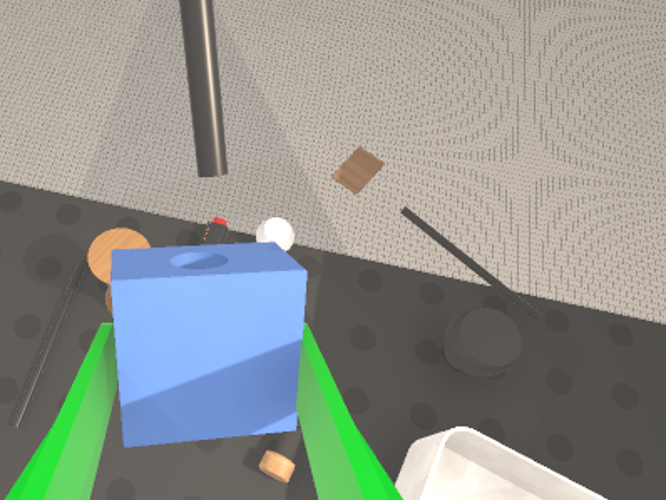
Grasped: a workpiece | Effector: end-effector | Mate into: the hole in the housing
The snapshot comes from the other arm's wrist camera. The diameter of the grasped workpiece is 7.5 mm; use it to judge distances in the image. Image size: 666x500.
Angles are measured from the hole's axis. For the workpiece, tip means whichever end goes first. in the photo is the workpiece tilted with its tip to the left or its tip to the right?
right
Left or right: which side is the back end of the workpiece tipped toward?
Left
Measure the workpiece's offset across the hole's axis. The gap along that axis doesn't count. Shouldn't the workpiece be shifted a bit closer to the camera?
No
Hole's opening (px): [199, 260]
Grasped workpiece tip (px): [213, 174]
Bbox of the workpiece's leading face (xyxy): [197, 172, 228, 177]
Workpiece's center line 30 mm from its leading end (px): [199, 39]
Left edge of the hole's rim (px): [169, 260]
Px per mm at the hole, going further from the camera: 1.1
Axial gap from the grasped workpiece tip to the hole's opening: 23 mm
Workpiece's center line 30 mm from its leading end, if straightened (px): [212, 38]
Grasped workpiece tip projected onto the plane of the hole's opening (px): [213, 264]
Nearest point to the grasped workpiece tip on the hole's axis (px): [198, 172]
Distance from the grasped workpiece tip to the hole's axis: 5 mm
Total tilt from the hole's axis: 6°
